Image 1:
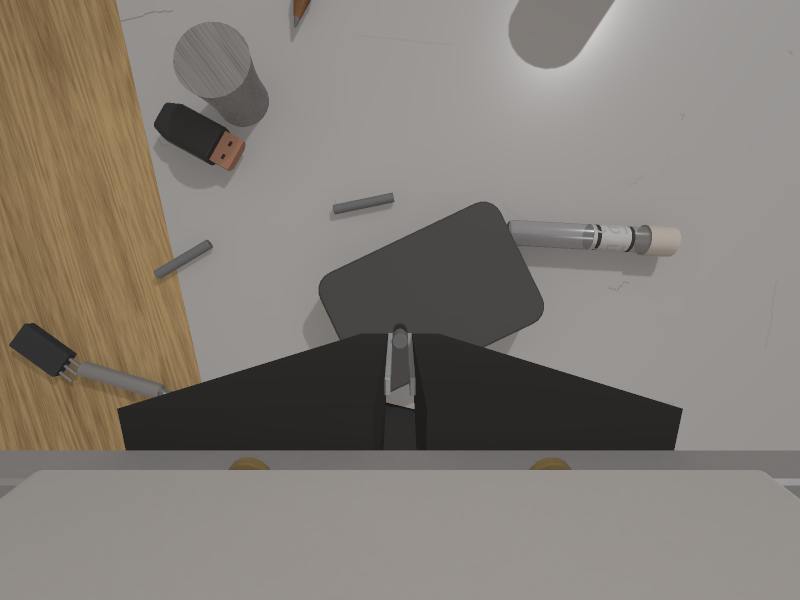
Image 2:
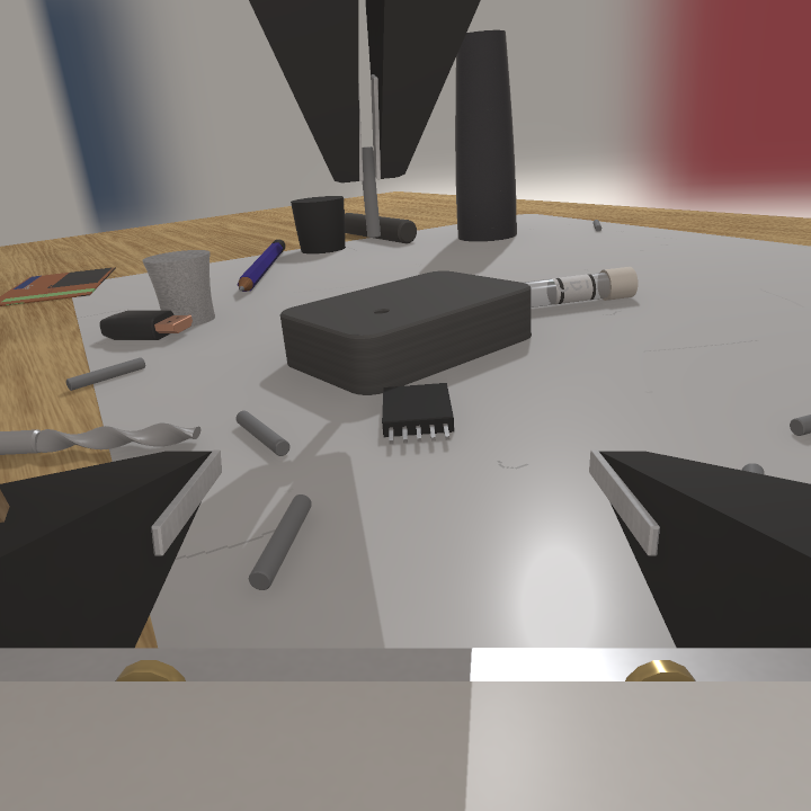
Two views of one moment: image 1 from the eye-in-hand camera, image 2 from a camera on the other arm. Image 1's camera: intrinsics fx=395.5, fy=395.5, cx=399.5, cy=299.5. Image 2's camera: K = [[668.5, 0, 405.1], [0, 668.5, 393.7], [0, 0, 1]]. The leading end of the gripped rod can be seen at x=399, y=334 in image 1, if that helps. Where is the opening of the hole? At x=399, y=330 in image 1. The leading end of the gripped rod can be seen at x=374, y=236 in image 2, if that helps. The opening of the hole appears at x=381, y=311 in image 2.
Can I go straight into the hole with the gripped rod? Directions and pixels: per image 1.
Yes. It's lined up and straight, so slide it straight in.
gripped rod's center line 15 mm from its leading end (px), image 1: x=399, y=338
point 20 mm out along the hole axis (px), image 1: x=399, y=333
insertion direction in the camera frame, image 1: [0.00, 0.02, 1.00]
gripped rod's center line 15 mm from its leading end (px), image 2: x=369, y=187
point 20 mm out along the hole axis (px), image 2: x=375, y=250
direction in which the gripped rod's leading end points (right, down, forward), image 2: [0.08, 0.92, 0.37]
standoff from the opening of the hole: 24.3 mm
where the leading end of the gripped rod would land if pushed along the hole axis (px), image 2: x=381, y=311
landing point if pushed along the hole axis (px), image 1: x=399, y=330
